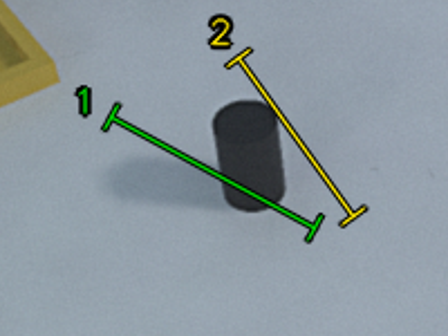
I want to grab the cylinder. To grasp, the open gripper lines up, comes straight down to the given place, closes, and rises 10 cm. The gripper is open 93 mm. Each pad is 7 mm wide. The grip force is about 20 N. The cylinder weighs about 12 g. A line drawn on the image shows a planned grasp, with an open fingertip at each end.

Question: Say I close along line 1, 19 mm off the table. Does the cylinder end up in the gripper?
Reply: No.
